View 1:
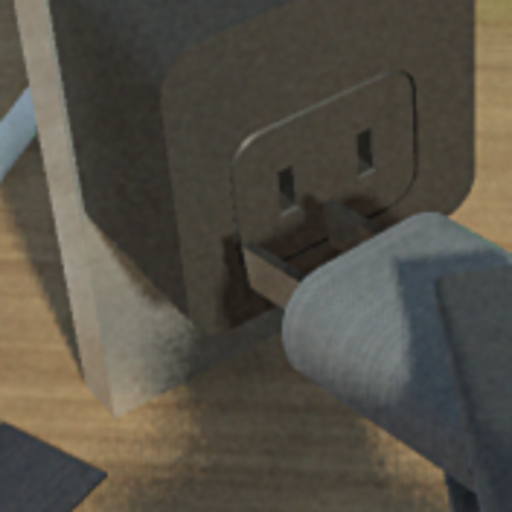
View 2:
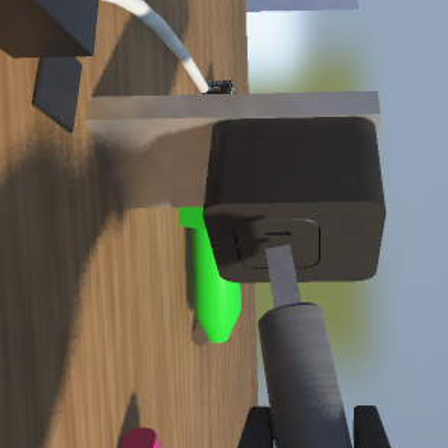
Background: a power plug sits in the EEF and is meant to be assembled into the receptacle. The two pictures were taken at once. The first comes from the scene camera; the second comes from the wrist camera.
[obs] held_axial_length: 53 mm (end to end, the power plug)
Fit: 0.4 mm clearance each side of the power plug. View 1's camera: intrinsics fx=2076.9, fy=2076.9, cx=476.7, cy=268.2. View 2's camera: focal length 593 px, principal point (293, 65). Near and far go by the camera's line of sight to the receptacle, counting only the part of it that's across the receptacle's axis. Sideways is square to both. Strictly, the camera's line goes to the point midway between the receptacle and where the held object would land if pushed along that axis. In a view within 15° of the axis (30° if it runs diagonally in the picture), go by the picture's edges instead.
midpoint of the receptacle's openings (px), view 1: (327, 171)
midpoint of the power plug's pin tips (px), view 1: (289, 241)
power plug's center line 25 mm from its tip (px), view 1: (410, 316)
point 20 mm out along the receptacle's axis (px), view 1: (417, 250)
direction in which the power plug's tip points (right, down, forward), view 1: [-0.64, -0.37, 0.67]
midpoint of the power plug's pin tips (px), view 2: (278, 256)
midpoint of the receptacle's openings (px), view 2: (278, 245)
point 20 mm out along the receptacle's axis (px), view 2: (277, 316)
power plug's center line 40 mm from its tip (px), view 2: (310, 431)
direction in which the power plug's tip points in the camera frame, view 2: [-0.19, -0.74, 0.64]
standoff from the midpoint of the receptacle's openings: 9.3 mm
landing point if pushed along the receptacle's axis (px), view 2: (279, 223)
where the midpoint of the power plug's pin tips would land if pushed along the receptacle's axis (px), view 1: (249, 204)
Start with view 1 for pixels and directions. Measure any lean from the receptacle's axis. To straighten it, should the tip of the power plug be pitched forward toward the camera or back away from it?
The tip should be pitched forward toward the camera.
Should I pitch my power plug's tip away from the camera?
No.
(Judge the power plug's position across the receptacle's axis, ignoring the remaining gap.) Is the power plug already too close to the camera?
Yes
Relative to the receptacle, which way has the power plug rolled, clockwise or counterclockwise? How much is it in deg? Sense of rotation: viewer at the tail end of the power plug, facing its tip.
0 deg
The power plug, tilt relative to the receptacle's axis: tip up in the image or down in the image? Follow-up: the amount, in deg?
down, 8 deg
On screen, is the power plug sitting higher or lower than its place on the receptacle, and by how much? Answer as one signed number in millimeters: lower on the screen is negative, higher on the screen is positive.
-10.2 mm
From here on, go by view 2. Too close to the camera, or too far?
Too close.
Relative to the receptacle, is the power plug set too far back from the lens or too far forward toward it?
Too far forward toward the lens, 12.5 mm.
